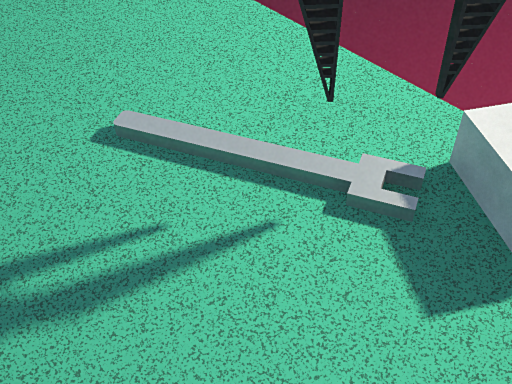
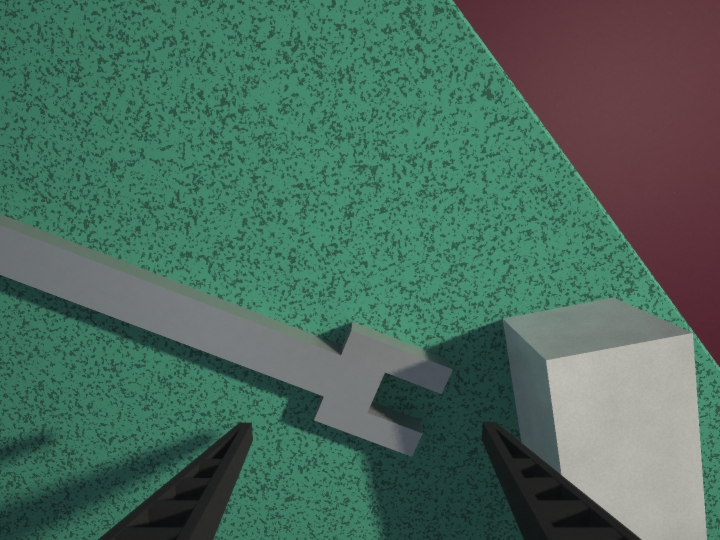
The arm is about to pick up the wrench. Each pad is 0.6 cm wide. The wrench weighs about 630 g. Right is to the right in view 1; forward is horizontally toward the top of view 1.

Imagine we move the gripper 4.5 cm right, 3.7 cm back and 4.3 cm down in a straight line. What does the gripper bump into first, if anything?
The block
